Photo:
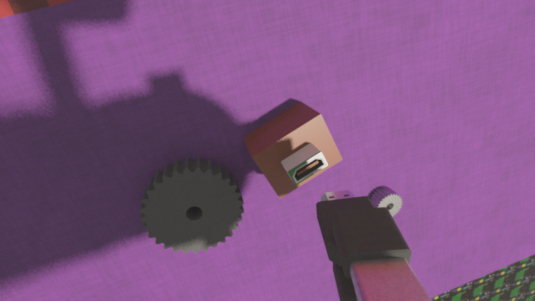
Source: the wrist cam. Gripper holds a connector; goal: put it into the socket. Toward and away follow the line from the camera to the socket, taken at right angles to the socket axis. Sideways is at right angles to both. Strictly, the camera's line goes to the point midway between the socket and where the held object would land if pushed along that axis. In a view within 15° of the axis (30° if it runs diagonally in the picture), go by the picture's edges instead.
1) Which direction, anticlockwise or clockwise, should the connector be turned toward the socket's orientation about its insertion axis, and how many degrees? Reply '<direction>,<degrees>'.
anticlockwise,22
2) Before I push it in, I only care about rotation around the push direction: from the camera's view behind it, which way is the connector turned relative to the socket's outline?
Clockwise
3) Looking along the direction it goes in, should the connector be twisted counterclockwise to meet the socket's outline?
Yes.
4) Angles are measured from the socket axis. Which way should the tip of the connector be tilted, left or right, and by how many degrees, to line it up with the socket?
Left, 10 degrees
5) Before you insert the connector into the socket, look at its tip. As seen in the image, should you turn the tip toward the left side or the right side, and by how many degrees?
The left side, 10 degrees
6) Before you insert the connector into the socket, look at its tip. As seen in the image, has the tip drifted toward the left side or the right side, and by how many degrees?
The right side, 10 degrees
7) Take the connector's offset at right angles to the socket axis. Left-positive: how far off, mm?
-1.8 mm
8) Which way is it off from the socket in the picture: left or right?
Right
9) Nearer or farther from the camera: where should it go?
nearer
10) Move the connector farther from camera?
No
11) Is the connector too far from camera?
Yes
